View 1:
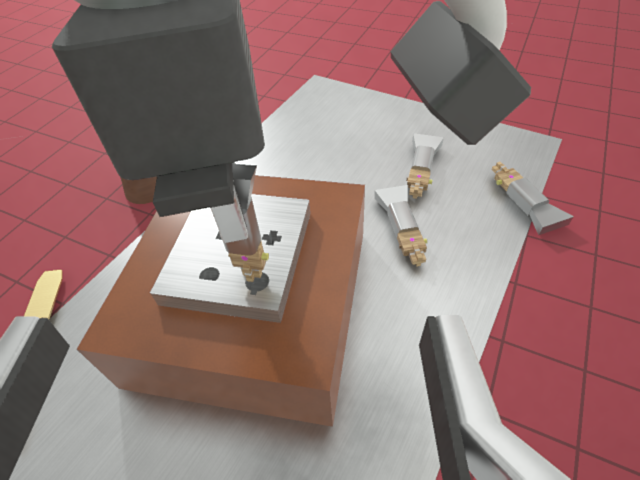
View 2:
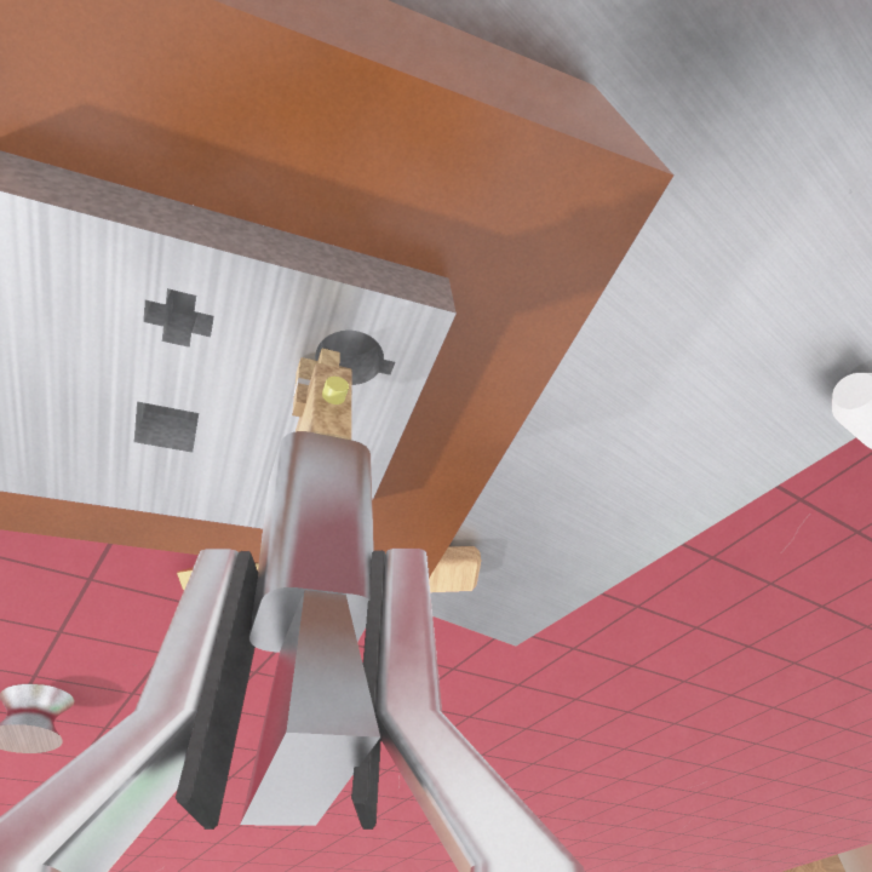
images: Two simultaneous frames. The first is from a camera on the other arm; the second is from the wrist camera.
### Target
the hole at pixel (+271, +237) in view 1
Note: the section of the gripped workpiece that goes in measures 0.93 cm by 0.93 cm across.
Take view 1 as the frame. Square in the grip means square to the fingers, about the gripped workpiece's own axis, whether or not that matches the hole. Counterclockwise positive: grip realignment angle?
+21°
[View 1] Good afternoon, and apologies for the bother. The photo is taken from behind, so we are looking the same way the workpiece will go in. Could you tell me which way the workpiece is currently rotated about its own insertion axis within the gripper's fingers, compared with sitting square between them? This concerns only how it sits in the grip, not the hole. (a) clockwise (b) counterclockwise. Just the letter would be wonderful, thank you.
a
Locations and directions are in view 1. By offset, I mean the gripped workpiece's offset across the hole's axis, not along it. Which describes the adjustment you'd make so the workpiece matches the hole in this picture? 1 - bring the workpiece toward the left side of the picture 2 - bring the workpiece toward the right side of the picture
2
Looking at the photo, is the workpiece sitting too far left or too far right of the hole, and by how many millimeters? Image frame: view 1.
Too far left, 14 mm
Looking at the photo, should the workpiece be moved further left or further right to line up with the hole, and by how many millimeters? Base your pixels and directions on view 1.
Further right, 14 mm
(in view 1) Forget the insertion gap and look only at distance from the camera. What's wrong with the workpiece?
Too close to the camera.
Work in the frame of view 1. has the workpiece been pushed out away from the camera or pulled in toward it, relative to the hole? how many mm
pulled in toward the camera, 21 mm
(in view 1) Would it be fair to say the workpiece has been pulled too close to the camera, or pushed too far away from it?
pulled
